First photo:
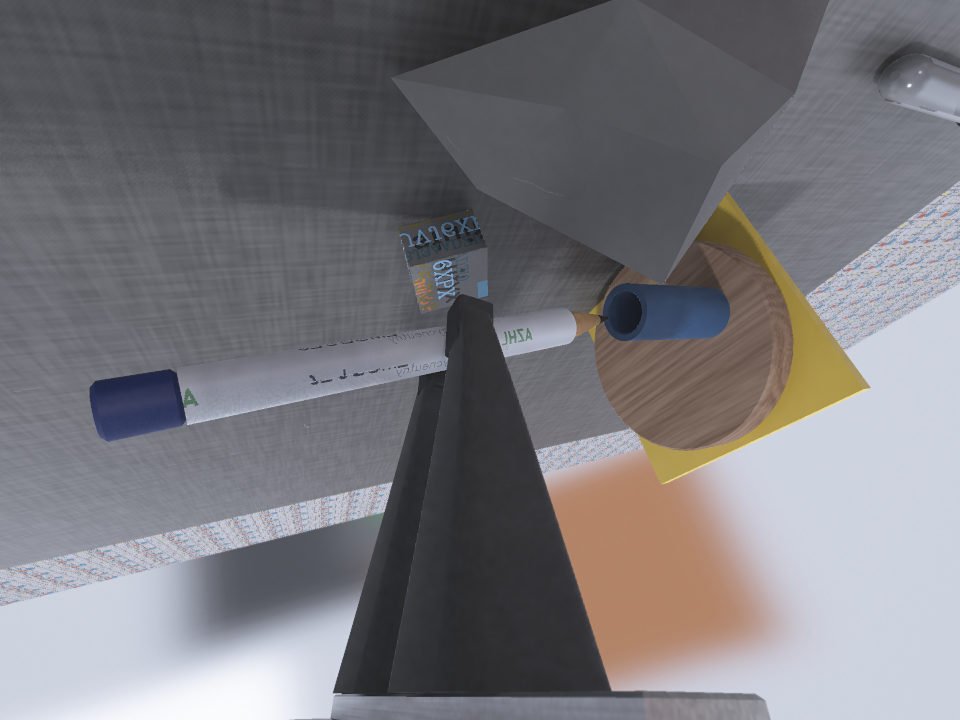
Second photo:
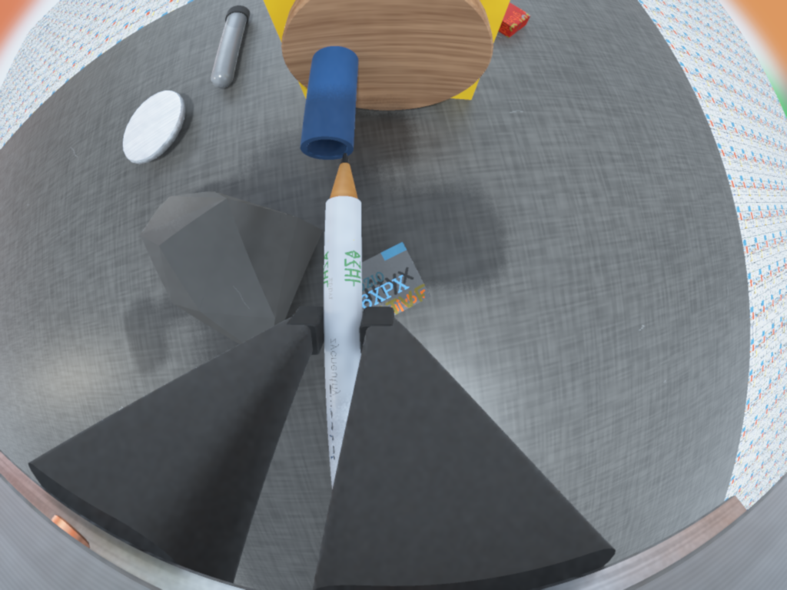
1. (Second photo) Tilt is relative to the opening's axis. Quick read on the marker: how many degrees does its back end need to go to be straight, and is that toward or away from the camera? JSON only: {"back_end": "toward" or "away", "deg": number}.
{"back_end": "away", "deg": 8}
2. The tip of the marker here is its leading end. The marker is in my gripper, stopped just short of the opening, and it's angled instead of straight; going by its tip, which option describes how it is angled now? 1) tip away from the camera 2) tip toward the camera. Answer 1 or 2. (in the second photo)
1
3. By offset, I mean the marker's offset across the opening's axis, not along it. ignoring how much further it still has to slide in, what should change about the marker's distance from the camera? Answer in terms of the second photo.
make it closer
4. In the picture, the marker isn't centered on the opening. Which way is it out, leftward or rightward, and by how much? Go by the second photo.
Rightward, 7 mm
